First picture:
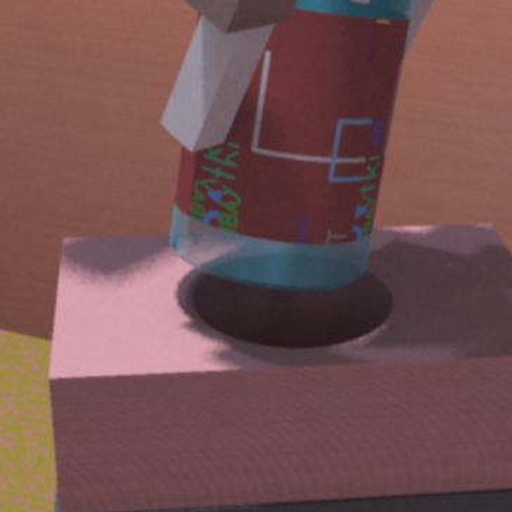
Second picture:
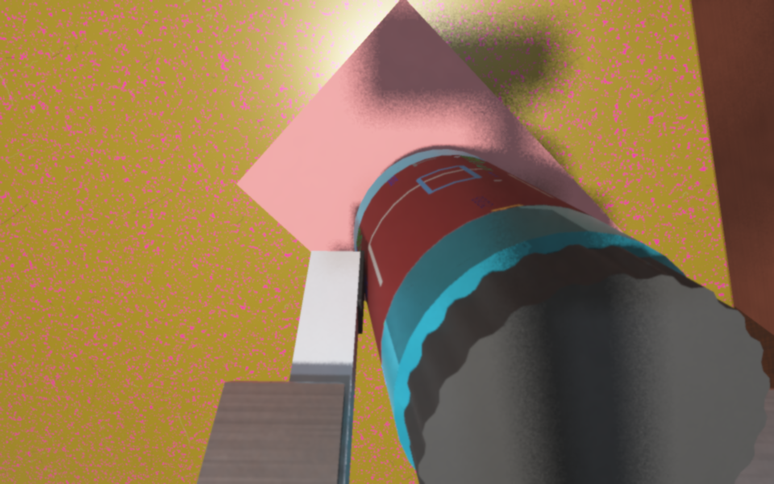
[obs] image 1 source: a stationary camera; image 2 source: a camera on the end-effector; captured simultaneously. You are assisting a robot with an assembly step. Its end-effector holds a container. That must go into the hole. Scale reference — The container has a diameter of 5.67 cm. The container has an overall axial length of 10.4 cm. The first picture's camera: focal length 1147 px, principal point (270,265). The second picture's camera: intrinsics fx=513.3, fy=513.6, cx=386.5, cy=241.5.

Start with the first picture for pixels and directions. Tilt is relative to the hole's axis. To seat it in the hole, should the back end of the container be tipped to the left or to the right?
left

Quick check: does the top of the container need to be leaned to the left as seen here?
Yes.

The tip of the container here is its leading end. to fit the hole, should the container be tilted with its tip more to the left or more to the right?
right

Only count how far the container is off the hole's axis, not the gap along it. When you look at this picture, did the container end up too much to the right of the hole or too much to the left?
left

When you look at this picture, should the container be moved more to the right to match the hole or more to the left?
right

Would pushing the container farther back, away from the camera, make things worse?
Yes

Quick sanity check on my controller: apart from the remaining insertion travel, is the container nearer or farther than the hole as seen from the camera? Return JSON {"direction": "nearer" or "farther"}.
{"direction": "farther"}

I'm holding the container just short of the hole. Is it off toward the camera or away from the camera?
It's off away from the camera.

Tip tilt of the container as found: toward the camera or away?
As found, the tip is tilted 8.8° toward the camera.
